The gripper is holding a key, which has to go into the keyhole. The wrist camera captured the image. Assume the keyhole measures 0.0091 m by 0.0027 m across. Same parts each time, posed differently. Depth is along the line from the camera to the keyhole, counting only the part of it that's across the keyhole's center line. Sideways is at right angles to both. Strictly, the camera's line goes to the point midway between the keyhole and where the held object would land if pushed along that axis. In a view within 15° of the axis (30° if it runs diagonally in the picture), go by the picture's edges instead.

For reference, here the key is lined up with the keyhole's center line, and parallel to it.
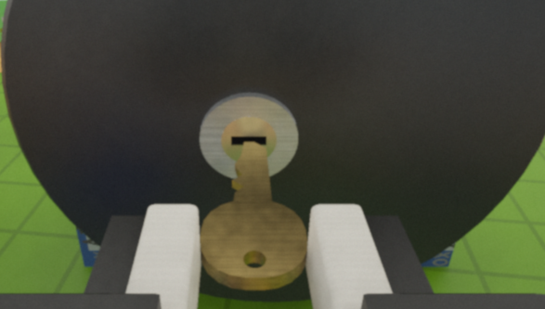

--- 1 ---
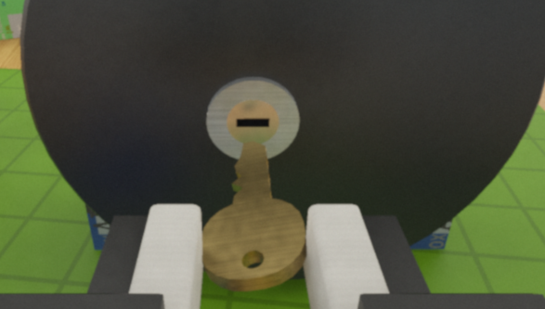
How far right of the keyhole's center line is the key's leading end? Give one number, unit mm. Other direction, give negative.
-1.3

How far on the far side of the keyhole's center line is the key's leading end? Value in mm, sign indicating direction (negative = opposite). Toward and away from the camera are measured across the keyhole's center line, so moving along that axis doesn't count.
0.5

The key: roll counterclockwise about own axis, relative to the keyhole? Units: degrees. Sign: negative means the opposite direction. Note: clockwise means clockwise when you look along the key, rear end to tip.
12

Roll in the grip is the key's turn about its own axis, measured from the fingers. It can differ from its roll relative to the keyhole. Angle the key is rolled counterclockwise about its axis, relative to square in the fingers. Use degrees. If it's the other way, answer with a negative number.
12

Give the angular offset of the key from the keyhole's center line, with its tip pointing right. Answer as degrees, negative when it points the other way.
0
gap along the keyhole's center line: 10.5 mm

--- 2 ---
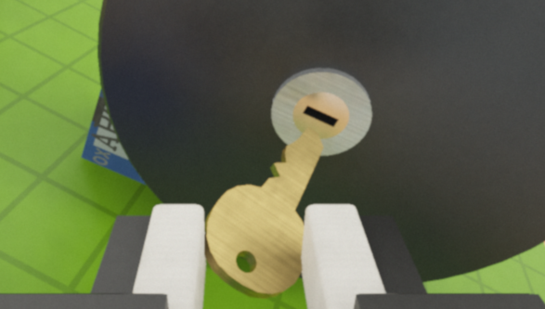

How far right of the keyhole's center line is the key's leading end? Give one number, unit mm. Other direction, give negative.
-2.4

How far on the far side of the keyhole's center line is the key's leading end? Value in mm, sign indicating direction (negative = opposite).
-1.3

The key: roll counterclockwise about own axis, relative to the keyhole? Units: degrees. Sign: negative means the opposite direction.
-3

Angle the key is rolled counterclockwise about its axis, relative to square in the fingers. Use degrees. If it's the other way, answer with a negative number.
-24

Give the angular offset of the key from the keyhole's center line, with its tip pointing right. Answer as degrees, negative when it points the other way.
17
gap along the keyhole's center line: 9.0 mm

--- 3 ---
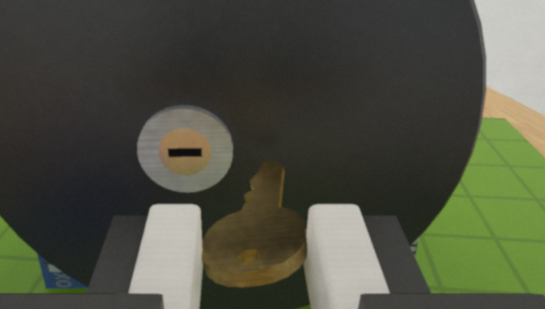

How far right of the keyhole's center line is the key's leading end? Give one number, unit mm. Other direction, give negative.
21.9

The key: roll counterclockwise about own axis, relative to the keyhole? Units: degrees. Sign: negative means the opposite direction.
12

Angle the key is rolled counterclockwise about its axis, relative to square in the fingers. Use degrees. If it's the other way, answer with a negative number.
13

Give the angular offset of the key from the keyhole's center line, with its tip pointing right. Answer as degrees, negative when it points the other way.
8
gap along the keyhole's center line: 4.9 mm

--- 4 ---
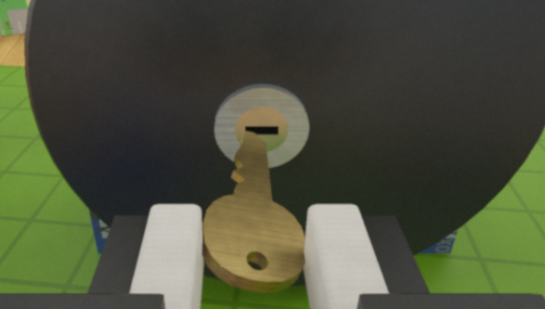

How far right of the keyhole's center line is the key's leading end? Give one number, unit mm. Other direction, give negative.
-3.6

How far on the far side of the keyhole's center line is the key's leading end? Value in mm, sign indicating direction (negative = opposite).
-3.6

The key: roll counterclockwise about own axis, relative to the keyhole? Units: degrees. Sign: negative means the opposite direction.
-15

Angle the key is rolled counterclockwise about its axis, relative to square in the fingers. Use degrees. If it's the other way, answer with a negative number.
-15

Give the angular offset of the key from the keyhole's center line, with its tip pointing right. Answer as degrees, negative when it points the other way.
0
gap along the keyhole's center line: 7.4 mm

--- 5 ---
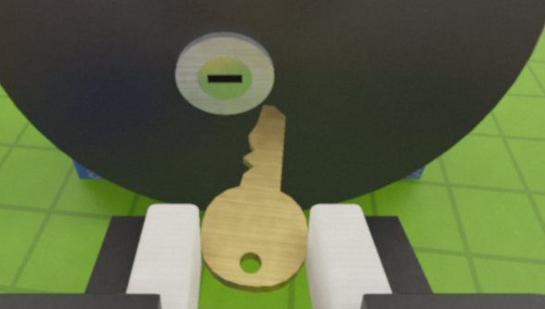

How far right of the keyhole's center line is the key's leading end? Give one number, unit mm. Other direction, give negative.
10.7

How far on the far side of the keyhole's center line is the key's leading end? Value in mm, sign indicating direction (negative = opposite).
0.0

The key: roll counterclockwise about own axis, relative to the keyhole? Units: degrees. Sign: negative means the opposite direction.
0

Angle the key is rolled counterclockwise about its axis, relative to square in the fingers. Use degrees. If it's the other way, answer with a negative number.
0

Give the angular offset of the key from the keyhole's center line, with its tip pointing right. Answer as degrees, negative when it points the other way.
8
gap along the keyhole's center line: 11.8 mm

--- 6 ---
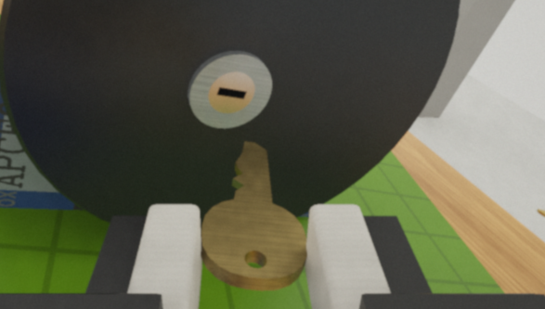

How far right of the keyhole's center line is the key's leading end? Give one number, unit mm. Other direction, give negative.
-2.7

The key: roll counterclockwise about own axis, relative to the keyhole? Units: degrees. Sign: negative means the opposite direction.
12

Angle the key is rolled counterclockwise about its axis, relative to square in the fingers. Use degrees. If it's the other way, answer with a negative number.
-8

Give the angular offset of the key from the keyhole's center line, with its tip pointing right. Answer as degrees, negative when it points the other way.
13
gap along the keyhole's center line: 23.6 mm

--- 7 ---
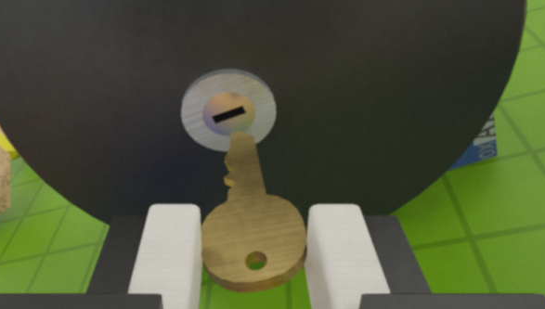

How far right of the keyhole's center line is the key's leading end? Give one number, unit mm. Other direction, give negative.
1.6

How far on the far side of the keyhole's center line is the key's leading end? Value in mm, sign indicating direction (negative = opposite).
-0.4

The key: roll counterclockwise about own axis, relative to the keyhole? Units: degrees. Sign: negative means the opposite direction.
-13

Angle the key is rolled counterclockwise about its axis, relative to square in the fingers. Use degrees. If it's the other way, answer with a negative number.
9

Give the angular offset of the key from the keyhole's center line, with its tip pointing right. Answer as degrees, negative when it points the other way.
-3
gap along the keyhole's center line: 9.7 mm
